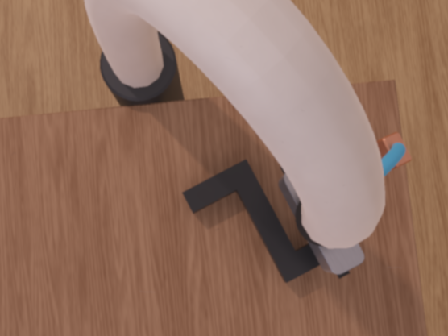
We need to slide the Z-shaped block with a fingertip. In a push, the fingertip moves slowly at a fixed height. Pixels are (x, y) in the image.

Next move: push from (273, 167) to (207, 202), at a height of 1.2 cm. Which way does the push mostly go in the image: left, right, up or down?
left

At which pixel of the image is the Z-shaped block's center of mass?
(265, 220)

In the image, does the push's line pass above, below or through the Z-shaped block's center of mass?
Above it

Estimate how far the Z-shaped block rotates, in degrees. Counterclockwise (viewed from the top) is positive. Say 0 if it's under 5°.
35
